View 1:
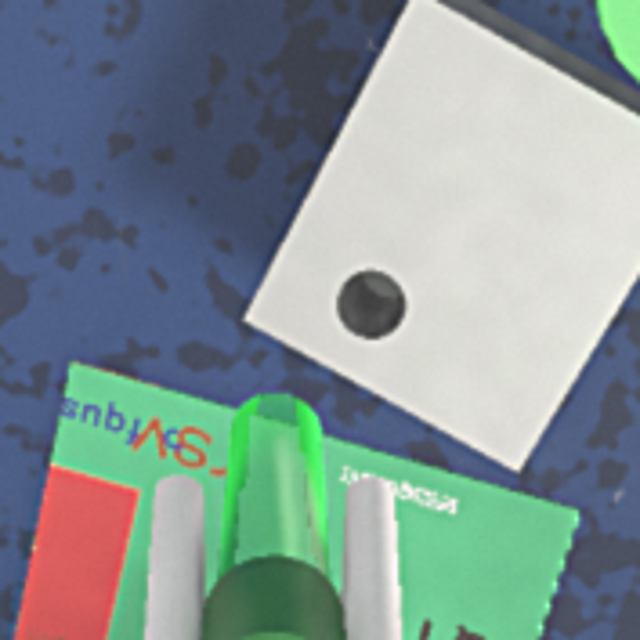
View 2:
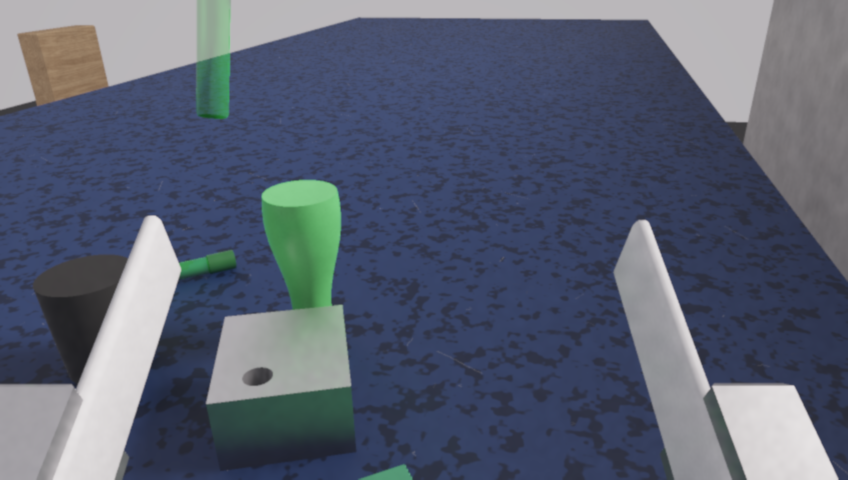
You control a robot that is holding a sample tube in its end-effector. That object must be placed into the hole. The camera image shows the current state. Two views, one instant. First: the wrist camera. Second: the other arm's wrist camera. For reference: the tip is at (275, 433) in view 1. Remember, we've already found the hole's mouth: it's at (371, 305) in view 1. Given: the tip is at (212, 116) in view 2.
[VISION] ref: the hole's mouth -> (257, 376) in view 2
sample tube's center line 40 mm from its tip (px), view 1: (273, 593)
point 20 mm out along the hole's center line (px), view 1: (351, 340)
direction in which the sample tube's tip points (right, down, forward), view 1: [-0.03, -0.35, 0.94]
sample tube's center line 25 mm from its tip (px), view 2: (213, 23)
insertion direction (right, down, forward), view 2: [0.01, 0.91, 0.42]
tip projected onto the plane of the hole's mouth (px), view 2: (252, 363)
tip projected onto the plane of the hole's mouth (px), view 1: (383, 251)

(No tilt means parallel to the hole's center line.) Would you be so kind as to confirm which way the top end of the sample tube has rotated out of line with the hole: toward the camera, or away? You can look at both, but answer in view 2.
Away

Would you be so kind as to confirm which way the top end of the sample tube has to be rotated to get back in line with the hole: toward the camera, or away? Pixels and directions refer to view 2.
Toward

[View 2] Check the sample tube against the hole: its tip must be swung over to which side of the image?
Right

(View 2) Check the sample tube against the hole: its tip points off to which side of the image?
Left

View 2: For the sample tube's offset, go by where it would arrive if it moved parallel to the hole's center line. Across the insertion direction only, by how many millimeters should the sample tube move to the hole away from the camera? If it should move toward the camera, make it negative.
-7.8 mm
